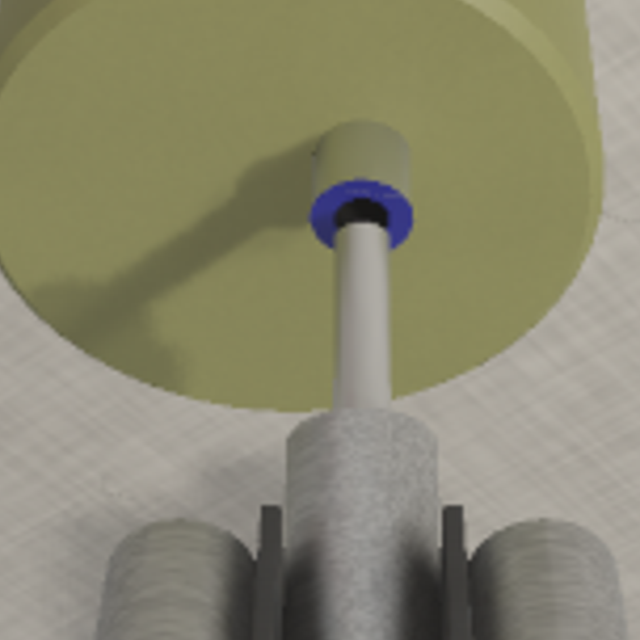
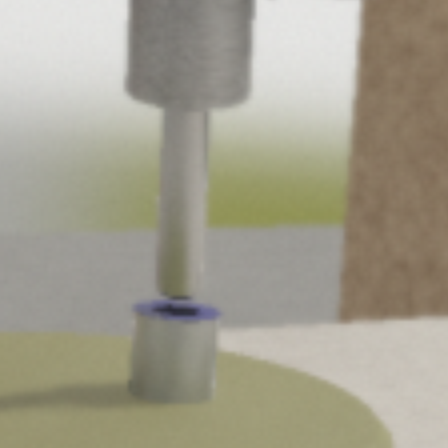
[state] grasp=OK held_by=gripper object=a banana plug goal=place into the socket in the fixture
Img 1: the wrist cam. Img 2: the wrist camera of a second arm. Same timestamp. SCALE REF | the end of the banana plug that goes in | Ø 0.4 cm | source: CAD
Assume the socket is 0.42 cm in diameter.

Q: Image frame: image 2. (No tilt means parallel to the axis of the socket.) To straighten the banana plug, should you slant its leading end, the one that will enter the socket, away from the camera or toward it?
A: toward
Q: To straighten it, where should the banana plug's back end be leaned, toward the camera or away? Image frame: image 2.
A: It should be leaned away from the camera.
